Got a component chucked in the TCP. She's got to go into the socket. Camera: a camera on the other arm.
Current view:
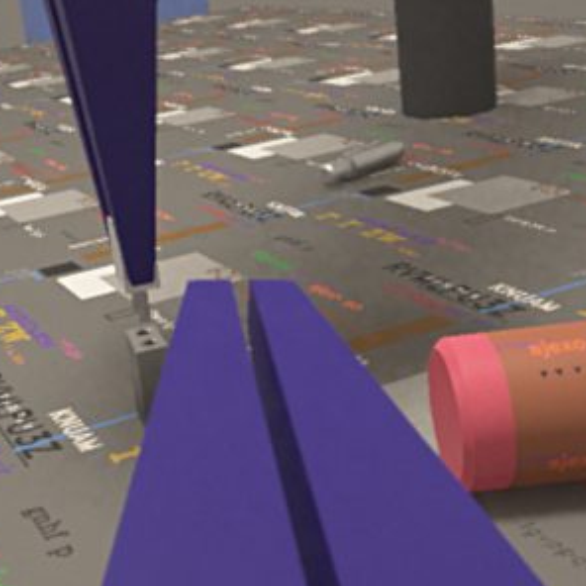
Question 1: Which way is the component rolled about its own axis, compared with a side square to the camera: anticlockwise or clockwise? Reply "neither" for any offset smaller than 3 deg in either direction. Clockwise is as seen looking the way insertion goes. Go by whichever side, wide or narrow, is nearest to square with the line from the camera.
Anticlockwise
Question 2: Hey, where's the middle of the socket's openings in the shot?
(146, 336)
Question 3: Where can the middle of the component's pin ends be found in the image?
(142, 315)
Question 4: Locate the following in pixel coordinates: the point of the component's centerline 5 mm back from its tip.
(139, 297)
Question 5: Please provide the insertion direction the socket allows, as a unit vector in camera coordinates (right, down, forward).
[0.13, 0.95, 0.29]
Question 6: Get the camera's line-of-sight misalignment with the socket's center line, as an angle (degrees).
69 deg
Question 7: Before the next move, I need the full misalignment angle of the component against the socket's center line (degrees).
0 deg
